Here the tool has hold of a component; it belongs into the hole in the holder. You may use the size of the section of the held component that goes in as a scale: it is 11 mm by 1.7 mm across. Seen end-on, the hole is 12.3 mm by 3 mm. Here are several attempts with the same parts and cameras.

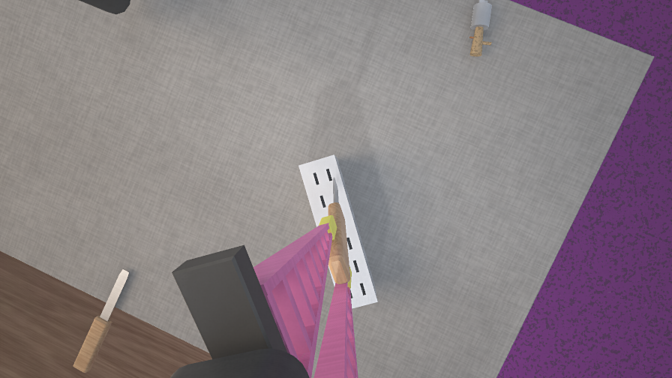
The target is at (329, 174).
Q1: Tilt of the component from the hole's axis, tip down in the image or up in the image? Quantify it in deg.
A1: up, 20.9 degrees

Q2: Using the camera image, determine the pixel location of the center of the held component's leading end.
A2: (335, 181)

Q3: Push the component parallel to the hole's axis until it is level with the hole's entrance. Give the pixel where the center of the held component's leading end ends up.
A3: (335, 181)

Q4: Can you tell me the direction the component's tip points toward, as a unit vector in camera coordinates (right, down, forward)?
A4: [-0.02, -0.38, 0.92]

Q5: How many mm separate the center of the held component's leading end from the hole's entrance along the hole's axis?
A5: Unclear when looking along the axis: probably 0 to 28 mm. A side view would help.

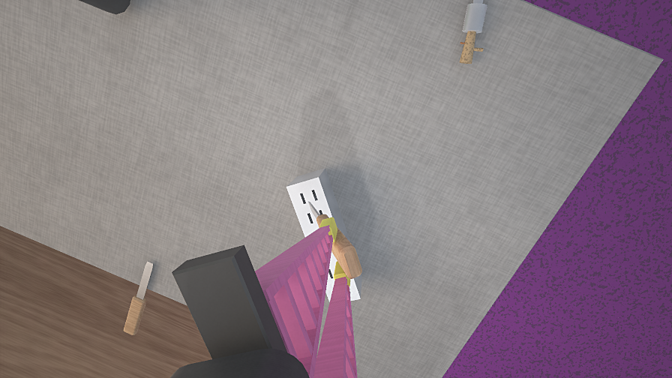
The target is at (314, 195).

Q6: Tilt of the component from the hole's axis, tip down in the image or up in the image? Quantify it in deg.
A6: down, 5.1 degrees

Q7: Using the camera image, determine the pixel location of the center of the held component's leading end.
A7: (309, 205)

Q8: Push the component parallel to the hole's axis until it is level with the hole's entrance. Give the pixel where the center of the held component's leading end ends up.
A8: (314, 197)

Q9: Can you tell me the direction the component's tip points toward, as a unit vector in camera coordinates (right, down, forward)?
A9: [-0.25, -0.18, 0.95]

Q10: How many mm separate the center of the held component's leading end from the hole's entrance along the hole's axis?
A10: Unclear from this far: probably 20 to 52 mm. A closer look would help.

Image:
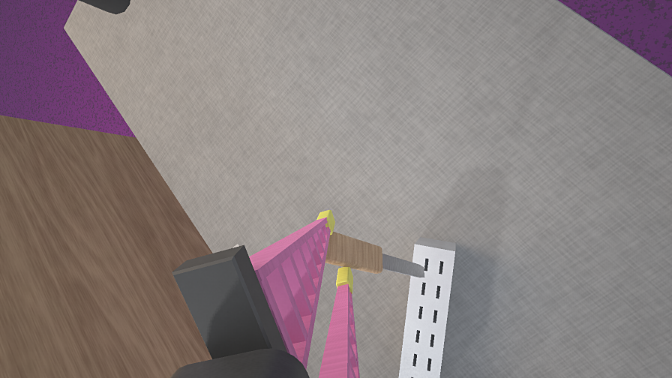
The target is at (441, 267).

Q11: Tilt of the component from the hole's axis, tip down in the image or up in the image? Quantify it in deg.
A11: down, 18.2 degrees

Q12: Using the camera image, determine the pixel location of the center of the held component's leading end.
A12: (423, 272)

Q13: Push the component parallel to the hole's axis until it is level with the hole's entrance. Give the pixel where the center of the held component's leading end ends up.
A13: (426, 265)

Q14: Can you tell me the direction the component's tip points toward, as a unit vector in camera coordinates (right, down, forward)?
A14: [0.69, 0.32, 0.66]

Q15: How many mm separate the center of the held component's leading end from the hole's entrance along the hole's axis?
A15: Unclear when looking along the axis: probably 21 to 53 mm. A side view would help.

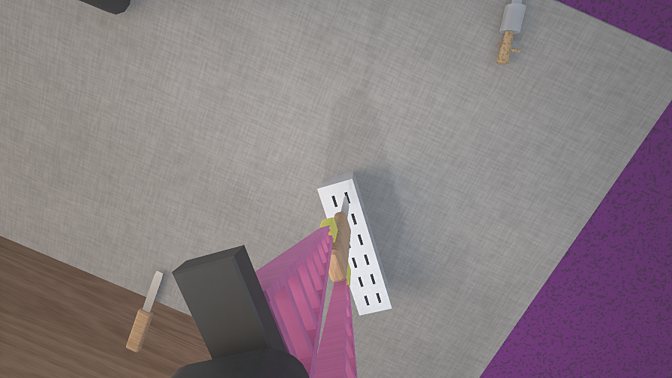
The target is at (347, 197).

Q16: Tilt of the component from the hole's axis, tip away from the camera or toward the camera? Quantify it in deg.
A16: 0.0 degrees

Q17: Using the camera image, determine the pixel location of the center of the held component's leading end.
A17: (347, 199)

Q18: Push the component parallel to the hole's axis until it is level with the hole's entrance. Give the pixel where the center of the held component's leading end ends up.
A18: (347, 197)

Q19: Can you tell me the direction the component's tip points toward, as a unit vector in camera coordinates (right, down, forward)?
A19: [0.08, -0.23, 0.97]

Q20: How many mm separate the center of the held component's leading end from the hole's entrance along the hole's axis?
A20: Unclear from this far: probably 1 to 32 mm. A closer look would help.
